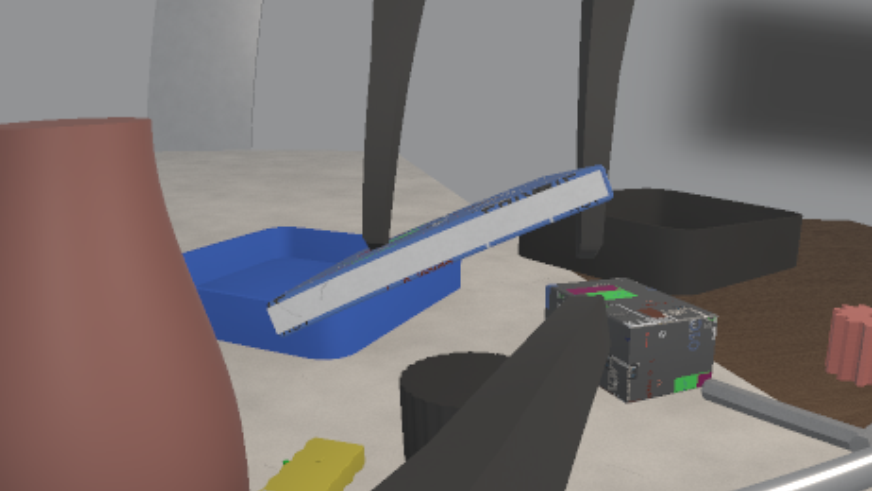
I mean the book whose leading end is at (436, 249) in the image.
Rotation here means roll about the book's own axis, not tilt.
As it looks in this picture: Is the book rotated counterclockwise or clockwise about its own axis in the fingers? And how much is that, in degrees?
counterclockwise, 23.5°

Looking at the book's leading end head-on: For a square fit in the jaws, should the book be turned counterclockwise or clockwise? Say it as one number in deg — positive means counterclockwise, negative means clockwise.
-23.5
